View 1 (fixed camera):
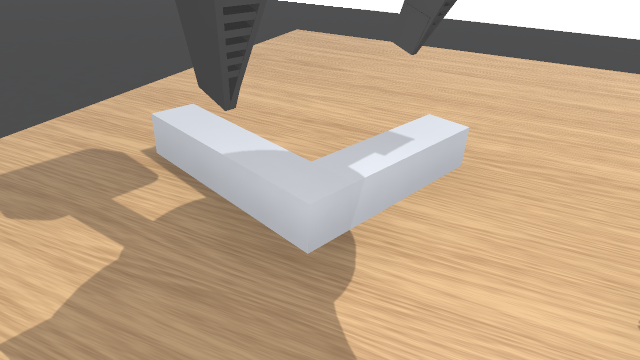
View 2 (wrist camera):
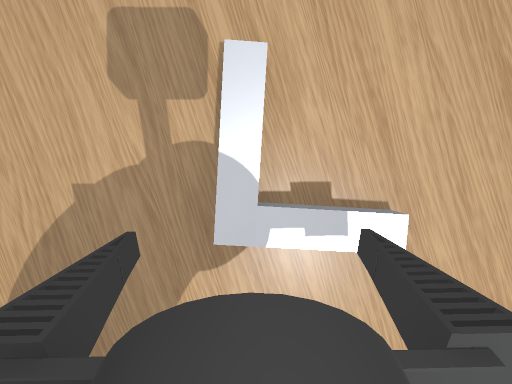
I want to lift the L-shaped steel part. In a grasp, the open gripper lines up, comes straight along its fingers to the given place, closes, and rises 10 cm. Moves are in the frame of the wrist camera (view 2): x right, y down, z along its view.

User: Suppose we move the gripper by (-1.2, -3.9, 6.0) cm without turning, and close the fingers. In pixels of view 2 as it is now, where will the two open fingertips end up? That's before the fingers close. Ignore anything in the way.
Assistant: (157, 169) and (309, 169)

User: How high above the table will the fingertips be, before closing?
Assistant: 0.8 cm

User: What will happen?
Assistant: It's held firmly, and lifts cleanly.

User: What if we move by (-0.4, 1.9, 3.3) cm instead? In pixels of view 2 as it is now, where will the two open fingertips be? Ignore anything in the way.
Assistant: (154, 265) and (332, 263)

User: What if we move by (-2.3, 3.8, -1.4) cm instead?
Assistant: (69, 341) and (316, 336)

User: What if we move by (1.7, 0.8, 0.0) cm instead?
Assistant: (174, 260) and (394, 257)

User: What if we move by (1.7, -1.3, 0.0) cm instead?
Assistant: (173, 216) and (394, 214)

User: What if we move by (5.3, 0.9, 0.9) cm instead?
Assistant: (251, 258) and (455, 255)

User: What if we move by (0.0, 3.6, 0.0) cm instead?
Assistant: (138, 321) and (358, 317)

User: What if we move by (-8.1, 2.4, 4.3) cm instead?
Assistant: (35, 270) and (204, 268)

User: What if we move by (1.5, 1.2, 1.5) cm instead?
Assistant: (178, 261) and (376, 259)
